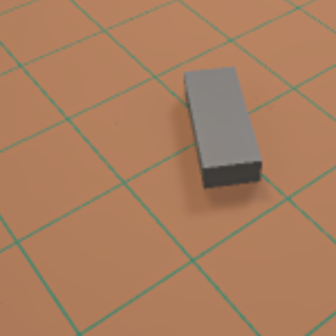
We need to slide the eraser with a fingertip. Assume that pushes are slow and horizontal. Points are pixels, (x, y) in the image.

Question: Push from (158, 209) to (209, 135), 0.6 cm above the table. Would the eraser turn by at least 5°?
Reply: Yes.
